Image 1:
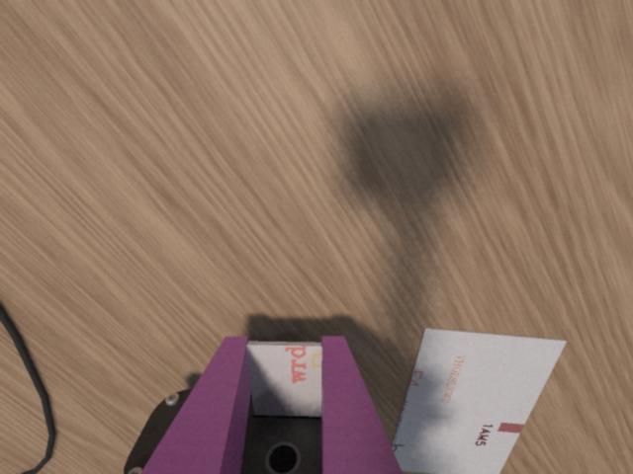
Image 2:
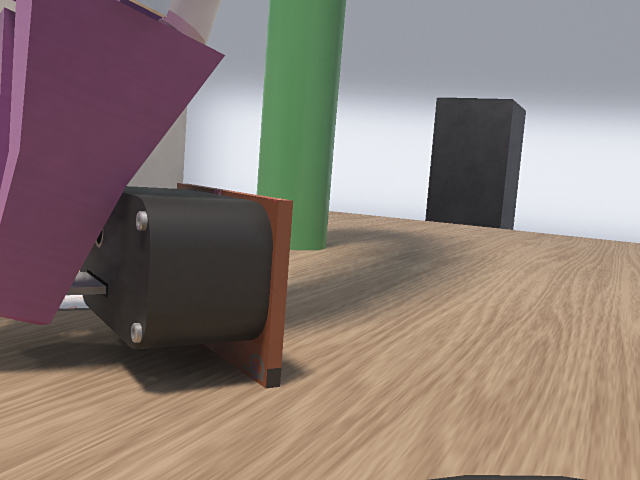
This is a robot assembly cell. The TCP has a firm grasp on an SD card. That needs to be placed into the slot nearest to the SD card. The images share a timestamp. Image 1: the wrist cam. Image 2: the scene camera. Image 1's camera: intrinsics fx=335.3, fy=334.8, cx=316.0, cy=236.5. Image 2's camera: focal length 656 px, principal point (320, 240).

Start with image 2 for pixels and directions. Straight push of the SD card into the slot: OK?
Yes. It's lined up and straight, so push it straight in.
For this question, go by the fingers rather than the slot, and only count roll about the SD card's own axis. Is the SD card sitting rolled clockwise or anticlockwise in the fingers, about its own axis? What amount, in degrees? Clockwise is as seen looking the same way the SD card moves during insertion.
2° clockwise
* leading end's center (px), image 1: (288, 413)
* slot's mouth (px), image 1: (288, 413)
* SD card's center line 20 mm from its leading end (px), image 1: (285, 371)
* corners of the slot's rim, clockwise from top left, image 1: (254, 407), (323, 410), (323, 418), (252, 416)
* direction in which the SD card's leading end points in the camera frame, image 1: [0.00, 0.91, 0.41]
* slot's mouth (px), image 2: (96, 282)
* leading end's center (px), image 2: (96, 282)
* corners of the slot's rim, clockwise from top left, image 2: (87, 269), (107, 285), (107, 297), (87, 280)
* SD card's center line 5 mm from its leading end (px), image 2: (78, 282)
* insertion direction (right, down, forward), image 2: [0.85, 0.01, 0.53]
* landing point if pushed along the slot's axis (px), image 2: (97, 282)
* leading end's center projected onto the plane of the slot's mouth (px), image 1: (288, 413)
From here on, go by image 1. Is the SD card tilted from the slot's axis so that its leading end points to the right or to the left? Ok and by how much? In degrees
1° right
